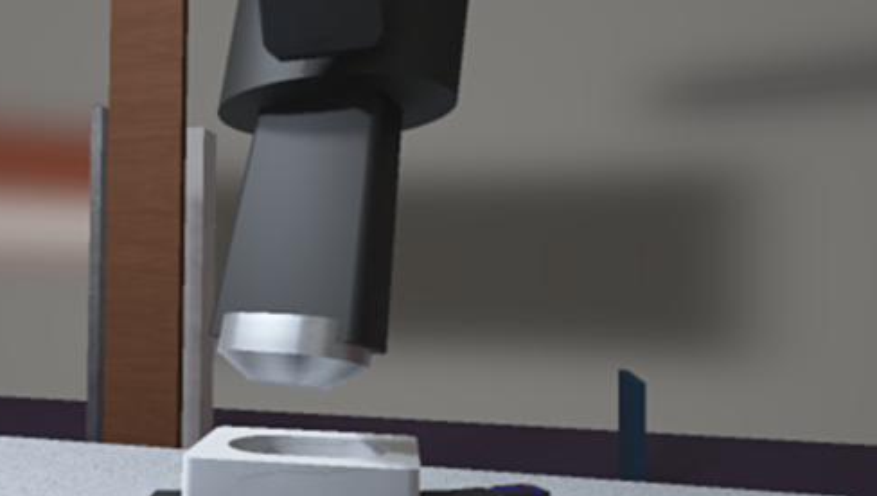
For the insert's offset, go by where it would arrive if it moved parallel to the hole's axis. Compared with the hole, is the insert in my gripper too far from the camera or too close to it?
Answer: It's too close to the camera.
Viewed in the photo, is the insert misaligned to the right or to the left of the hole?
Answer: Left
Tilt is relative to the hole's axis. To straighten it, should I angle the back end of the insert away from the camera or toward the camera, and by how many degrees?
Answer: Toward the camera, 12 degrees
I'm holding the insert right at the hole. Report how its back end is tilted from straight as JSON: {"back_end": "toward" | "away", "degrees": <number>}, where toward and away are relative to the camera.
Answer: {"back_end": "away", "degrees": 12}
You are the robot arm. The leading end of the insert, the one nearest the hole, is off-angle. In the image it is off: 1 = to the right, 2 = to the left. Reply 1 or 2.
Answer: 2
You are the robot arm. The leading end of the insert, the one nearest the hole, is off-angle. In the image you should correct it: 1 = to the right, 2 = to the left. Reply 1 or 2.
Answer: 1
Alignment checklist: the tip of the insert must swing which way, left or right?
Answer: right
